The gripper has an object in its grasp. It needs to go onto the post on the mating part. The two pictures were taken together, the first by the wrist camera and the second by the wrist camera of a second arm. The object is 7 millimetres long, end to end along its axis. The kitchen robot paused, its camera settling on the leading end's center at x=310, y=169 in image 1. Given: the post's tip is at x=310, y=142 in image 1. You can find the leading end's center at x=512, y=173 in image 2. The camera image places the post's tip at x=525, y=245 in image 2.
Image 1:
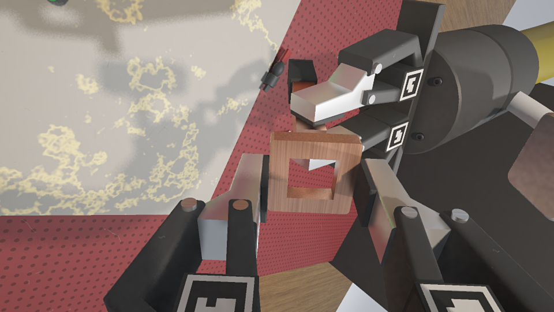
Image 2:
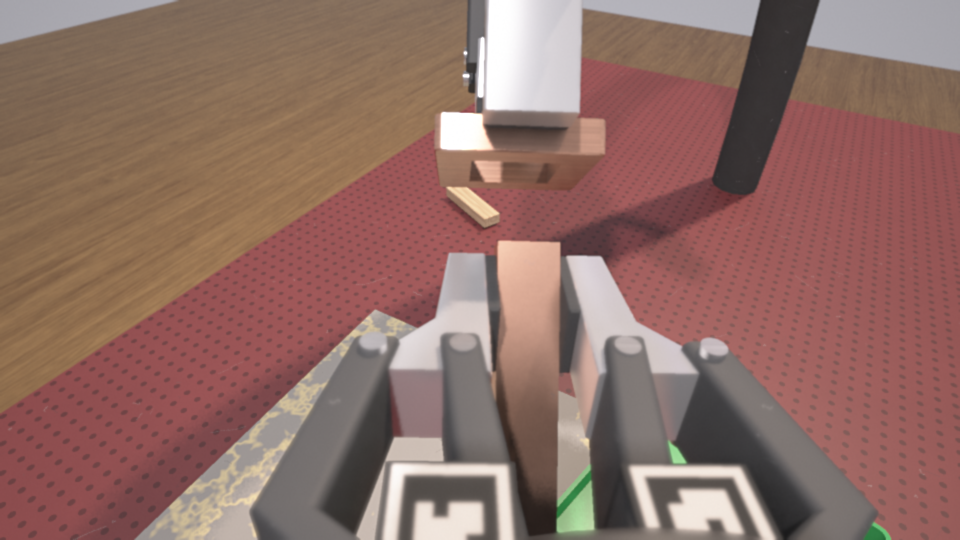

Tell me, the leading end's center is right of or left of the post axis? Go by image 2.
Left

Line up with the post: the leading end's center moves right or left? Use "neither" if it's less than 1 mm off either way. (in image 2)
Right

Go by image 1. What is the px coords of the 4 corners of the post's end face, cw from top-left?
x=296, y=129, x=326, y=130, x=323, y=155, x=294, y=154

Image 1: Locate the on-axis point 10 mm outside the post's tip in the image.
x=311, y=154

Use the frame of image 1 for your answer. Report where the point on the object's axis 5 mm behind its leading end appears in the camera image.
x=311, y=176

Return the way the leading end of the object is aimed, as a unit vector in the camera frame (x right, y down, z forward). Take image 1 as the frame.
[0.02, -0.53, 0.85]

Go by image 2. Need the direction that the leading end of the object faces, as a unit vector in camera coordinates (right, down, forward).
[-0.02, 1.00, -0.07]

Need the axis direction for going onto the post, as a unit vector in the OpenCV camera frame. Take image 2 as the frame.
[-0.02, 1.00, -0.07]

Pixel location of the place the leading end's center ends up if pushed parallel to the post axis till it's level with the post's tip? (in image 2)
x=511, y=245

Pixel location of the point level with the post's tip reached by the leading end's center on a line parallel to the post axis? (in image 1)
x=308, y=148
